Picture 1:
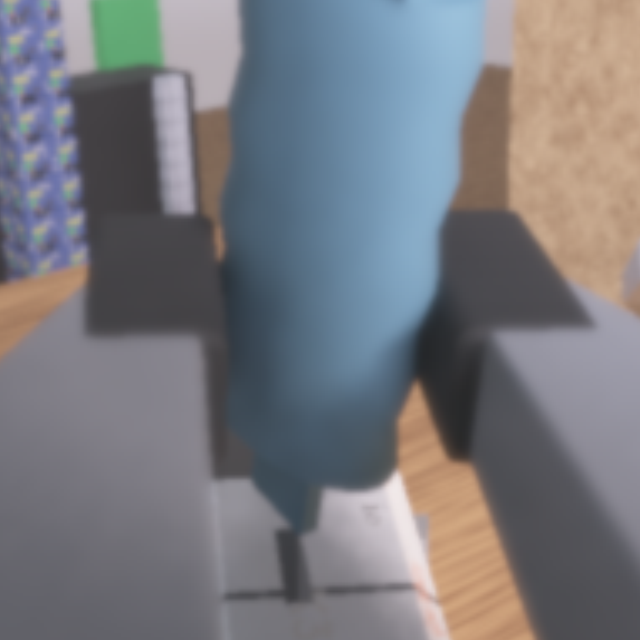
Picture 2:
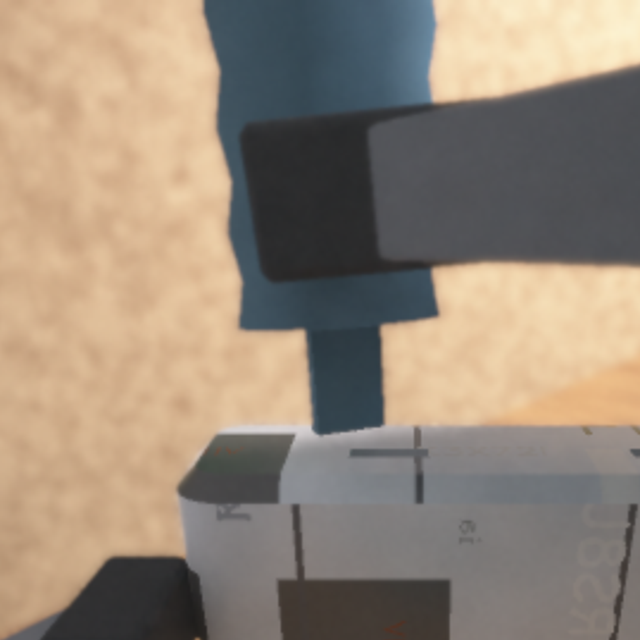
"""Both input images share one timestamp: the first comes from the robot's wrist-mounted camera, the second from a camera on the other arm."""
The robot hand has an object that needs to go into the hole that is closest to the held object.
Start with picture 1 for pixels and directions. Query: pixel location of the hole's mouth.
(293, 564)
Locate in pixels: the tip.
(282, 507)
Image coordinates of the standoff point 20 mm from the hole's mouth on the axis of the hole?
(302, 322)
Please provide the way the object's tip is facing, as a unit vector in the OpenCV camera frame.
[-0.07, 0.86, 0.50]
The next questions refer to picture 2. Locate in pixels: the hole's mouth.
(389, 453)
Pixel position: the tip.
(349, 429)
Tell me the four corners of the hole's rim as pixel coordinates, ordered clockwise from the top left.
(350, 449), (428, 449), (428, 457), (348, 457)
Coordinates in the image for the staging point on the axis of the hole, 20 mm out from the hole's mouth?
(386, 184)
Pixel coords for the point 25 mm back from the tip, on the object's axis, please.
(328, 69)
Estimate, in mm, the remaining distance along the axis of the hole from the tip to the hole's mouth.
2 mm
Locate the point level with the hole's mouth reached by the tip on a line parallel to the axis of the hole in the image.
(350, 454)
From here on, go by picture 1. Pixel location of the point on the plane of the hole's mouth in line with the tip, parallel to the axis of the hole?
(282, 529)
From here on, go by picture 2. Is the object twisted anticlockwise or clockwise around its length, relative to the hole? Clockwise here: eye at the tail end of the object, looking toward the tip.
Anticlockwise
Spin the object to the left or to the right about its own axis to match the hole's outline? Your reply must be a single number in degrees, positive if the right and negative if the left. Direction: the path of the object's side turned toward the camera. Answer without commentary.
-28
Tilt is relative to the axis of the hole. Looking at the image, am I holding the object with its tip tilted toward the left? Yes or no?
No
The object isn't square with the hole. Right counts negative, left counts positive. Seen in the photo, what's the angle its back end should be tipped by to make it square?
-2°
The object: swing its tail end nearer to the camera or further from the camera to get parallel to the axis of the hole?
Nearer
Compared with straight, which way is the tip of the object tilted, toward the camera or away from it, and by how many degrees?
Toward the camera, 5°
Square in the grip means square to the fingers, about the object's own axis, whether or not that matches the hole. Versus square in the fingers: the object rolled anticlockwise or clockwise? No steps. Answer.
Anticlockwise
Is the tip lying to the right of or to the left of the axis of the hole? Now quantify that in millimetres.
Left, 3 mm
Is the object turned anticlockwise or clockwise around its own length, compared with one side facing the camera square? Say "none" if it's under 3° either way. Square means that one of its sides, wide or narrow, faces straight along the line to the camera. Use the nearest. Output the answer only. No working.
Anticlockwise
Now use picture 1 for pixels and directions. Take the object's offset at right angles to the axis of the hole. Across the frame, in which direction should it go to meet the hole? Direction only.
right
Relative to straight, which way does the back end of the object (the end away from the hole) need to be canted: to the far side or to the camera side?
Camera side
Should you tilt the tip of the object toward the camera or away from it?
away
